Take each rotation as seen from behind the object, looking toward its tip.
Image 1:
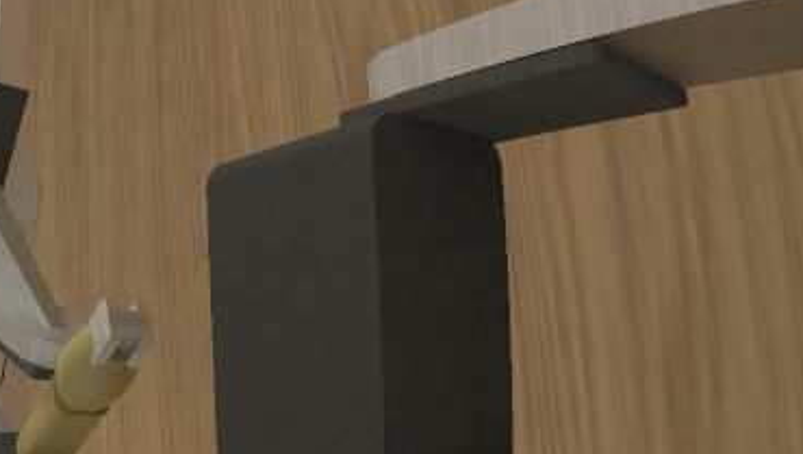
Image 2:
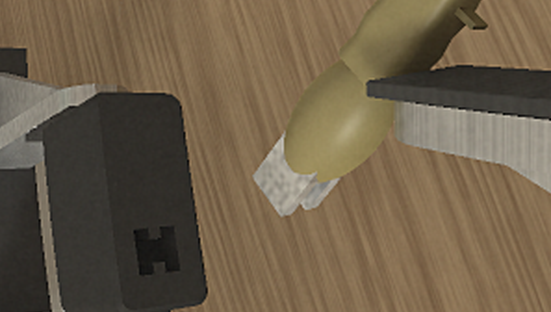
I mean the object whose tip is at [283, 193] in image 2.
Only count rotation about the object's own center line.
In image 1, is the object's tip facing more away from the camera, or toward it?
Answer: toward
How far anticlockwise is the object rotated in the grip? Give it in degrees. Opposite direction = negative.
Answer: -7
